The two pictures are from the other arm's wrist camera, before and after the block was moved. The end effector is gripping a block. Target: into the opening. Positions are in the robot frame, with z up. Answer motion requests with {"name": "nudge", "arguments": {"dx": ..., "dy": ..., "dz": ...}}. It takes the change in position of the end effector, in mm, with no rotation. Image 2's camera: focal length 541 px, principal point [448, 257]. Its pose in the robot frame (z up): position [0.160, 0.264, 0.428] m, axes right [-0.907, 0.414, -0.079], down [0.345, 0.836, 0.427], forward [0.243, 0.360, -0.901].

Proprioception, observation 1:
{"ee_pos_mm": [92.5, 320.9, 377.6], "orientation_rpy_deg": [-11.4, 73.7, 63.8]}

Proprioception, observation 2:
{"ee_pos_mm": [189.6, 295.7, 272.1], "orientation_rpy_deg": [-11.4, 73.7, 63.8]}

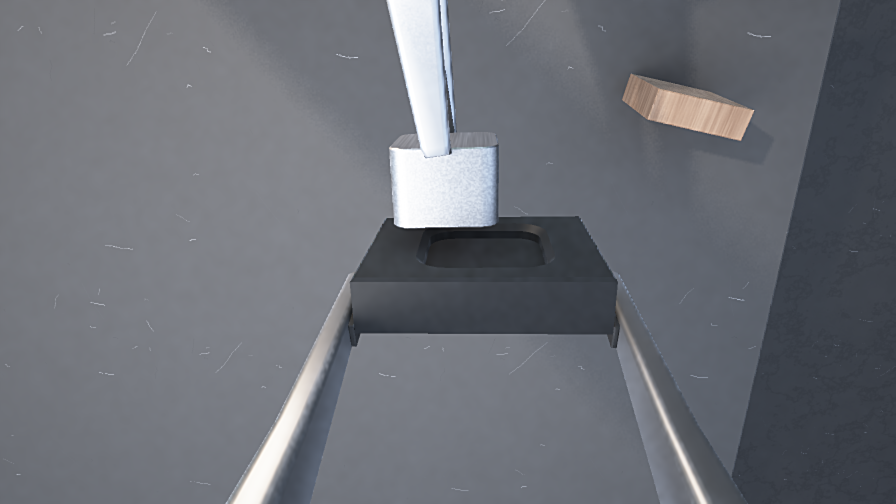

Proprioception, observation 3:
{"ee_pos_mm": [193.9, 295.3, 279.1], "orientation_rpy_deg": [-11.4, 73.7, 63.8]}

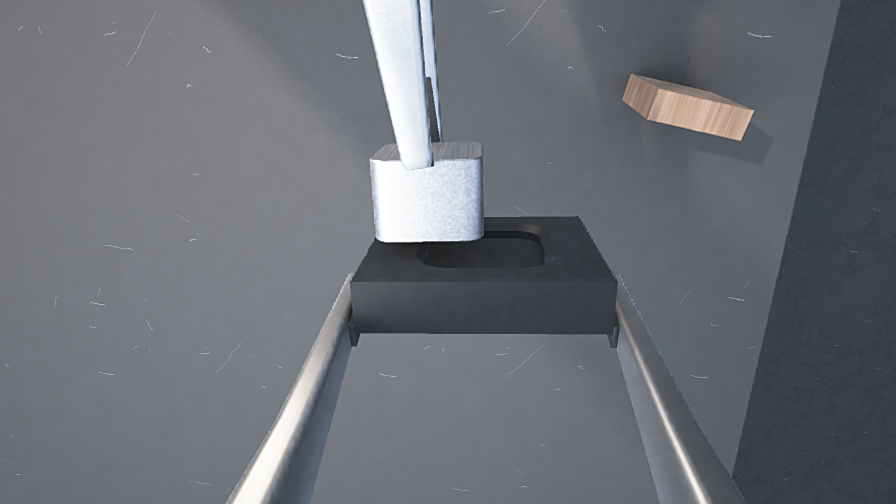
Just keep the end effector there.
{"name": "nudge", "arguments": {"dx": 0.0, "dy": 0.0, "dz": 0.0}}
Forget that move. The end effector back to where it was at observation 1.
{"name": "nudge", "arguments": {"dx": -101.4, "dy": 25.6, "dz": 98.5}}
